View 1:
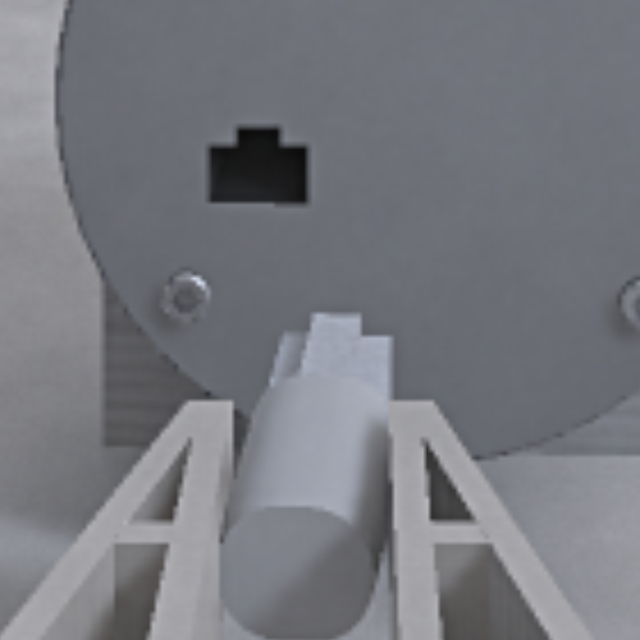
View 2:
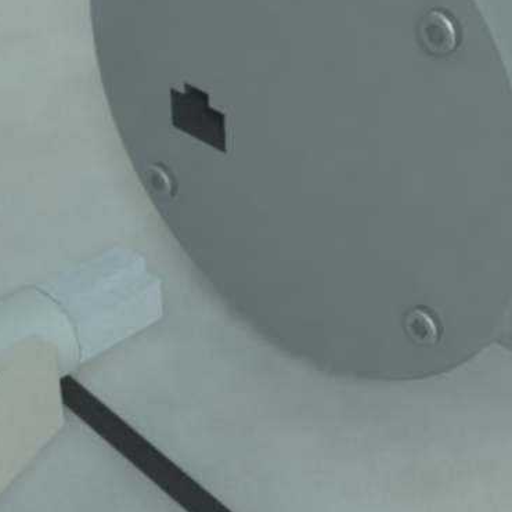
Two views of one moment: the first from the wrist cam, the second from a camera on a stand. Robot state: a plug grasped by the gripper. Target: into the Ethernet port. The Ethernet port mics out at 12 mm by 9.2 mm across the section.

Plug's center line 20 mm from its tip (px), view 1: (318,458)
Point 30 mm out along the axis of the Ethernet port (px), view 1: (231,271)
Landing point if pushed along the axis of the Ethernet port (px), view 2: (249,215)
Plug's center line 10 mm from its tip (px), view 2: (80,310)
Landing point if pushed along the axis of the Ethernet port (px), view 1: (346,281)
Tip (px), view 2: (136,280)
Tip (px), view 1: (337,365)
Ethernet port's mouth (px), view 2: (197,120)
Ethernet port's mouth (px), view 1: (257,174)

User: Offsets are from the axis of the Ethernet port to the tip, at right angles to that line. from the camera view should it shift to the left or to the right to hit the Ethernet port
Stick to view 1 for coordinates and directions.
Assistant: to the left

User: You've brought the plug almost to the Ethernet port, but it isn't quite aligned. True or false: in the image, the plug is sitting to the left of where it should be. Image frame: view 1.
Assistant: False
